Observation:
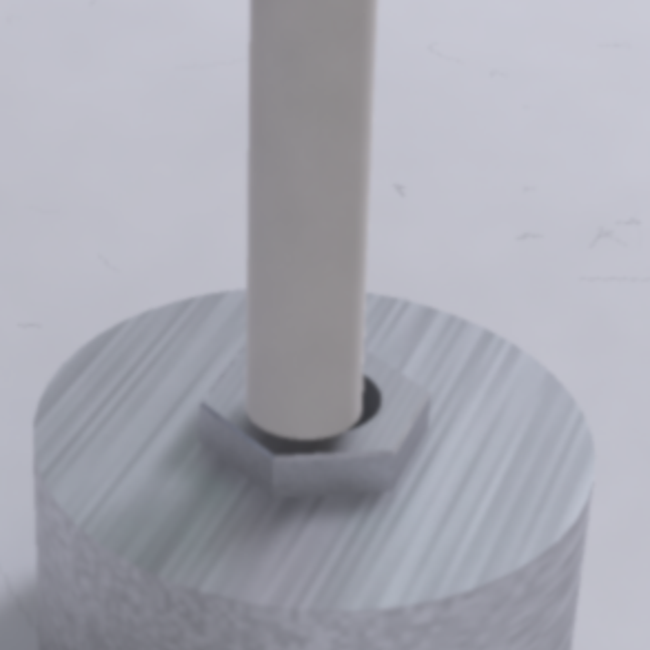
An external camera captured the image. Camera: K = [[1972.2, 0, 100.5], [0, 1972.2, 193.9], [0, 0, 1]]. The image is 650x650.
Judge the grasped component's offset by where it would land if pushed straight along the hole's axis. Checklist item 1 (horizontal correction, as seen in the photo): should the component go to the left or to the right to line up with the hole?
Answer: Right

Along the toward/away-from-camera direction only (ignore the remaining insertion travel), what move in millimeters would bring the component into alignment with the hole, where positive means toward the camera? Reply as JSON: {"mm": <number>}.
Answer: {"mm": -5}
